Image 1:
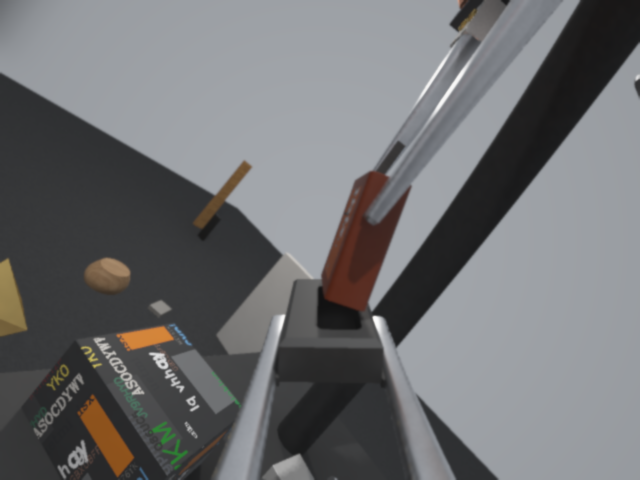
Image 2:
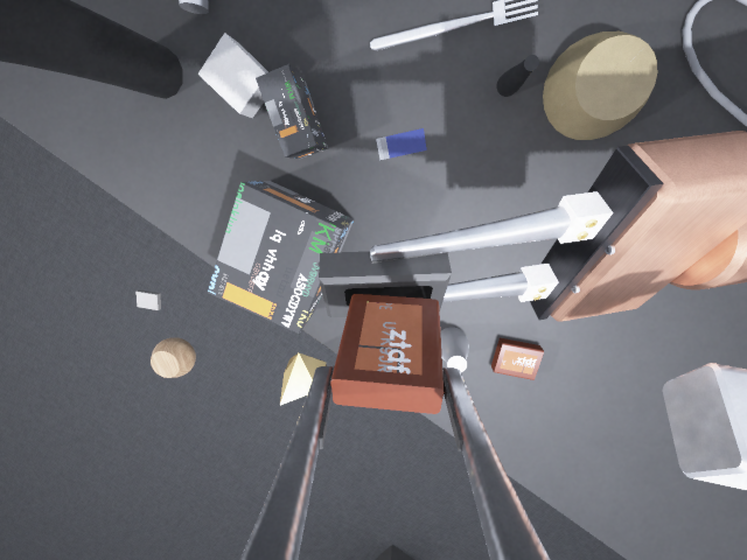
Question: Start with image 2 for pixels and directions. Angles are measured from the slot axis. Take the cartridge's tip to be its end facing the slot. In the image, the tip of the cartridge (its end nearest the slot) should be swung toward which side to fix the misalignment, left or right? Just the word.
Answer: left
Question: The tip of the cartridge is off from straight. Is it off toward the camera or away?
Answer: away
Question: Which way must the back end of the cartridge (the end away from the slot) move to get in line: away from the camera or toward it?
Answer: Away from the camera
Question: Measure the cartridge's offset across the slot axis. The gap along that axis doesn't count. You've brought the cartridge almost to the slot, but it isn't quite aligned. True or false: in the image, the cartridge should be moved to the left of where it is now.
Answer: True
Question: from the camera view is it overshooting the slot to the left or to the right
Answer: to the right
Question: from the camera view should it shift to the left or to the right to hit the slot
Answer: to the left
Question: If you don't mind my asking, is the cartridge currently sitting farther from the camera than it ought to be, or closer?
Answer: closer
